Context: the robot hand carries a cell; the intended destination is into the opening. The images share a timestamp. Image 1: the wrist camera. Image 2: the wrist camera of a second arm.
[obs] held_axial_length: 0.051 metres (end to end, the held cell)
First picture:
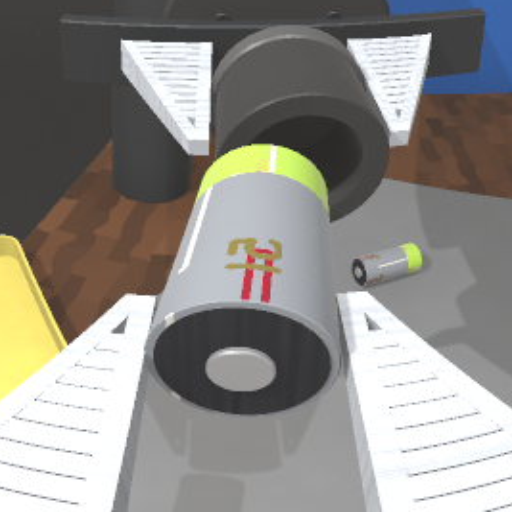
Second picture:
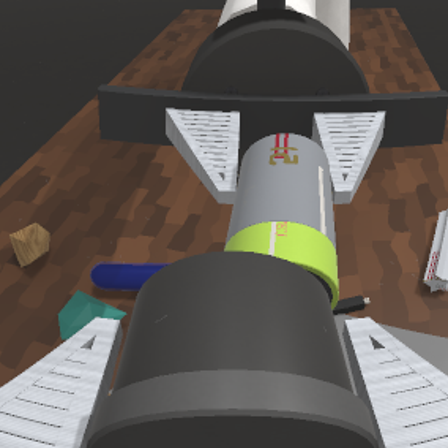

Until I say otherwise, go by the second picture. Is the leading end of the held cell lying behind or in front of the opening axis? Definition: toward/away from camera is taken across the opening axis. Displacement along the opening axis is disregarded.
Behind
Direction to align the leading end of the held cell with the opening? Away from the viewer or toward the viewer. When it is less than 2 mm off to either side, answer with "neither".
Toward
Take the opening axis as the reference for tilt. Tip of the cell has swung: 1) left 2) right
1
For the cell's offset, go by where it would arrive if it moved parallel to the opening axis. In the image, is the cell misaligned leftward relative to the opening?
No
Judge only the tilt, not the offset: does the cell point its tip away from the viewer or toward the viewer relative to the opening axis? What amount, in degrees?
7.4° away
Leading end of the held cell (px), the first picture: [263, 197]
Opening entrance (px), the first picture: [304, 167]
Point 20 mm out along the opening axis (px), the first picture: [317, 224]
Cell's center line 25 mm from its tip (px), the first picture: [254, 266]
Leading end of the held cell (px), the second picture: [276, 299]
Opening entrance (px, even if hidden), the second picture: [232, 318]
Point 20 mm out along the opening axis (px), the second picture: [232, 259]
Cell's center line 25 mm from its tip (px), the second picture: [282, 224]
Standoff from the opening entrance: 7.8 mm
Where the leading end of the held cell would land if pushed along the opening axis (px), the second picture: [279, 324]
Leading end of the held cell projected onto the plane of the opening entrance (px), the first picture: [260, 176]
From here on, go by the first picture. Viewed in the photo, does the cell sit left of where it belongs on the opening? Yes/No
Yes
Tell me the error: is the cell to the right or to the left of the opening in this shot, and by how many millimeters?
To the left, 9.5 millimeters
